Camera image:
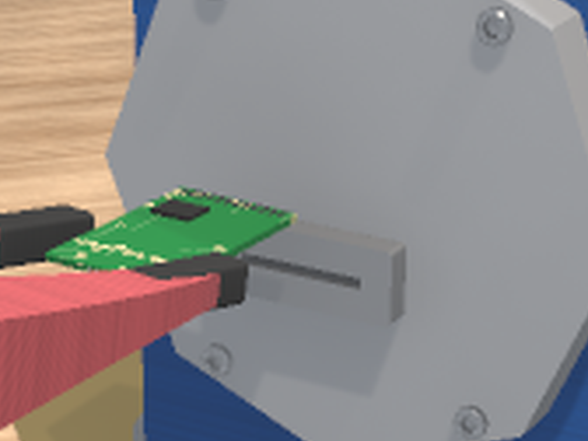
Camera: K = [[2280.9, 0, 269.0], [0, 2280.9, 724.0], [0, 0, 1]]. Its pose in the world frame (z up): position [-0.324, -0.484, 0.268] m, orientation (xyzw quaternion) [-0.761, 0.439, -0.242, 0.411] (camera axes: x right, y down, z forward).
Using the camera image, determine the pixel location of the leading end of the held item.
(238, 203)

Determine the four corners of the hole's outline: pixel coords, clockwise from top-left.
(242, 252), (360, 278), (360, 289), (242, 263)

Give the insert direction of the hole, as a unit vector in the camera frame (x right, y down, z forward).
[0.50, -0.47, 0.73]

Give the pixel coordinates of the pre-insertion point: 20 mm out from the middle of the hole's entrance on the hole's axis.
(249, 304)

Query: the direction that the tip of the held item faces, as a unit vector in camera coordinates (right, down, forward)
[0.49, -0.43, 0.76]

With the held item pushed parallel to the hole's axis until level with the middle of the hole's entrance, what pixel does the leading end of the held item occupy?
(252, 195)

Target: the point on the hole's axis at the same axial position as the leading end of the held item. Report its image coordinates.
(287, 280)

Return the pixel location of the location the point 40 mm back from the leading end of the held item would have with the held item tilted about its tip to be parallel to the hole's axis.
(127, 270)

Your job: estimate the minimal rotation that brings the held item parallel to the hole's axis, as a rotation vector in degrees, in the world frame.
[0, -3, 0]

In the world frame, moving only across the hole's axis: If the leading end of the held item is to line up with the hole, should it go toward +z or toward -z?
-z

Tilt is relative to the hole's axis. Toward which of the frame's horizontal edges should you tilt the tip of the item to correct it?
Toward the top edge

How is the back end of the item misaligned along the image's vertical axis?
Tilted up

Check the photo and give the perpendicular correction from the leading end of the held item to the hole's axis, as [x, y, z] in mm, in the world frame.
[0.0, -11.0, -13.5]

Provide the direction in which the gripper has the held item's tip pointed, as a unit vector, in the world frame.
[1.00, 0.01, -0.05]

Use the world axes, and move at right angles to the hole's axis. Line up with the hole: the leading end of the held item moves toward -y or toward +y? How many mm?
-y, 11.0 mm
